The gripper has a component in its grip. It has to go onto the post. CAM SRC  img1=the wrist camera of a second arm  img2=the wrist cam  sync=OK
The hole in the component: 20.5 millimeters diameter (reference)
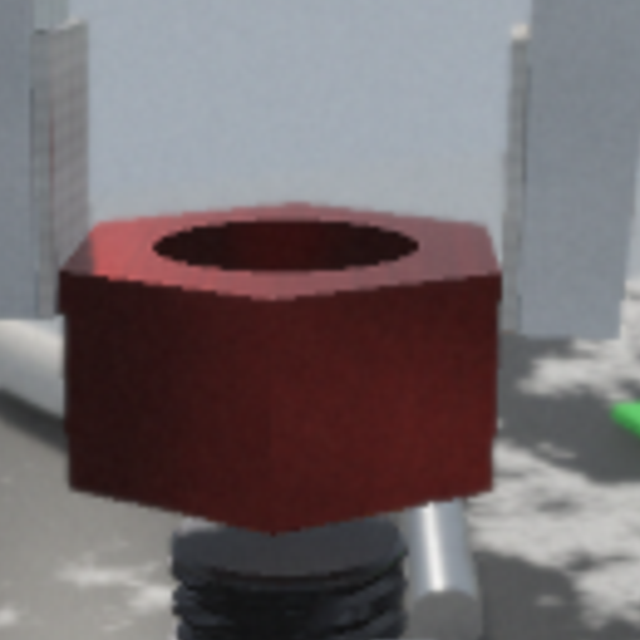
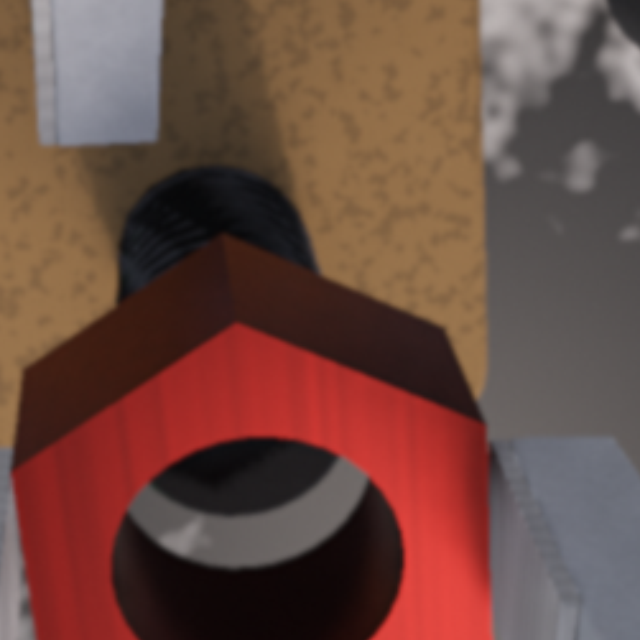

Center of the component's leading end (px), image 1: (285, 454)
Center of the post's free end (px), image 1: (287, 533)
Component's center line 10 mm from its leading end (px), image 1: (285, 332)
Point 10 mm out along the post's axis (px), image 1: (286, 415)
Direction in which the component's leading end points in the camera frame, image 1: [-0.05, 0.92, 0.39]
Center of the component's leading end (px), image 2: (242, 454)
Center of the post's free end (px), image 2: (235, 418)
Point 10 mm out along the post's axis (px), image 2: (243, 475)
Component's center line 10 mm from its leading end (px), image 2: (250, 517)
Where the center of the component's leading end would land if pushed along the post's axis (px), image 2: (236, 416)
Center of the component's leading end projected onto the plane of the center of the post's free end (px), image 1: (286, 534)
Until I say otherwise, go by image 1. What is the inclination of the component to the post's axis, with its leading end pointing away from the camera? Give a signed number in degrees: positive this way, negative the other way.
0.0
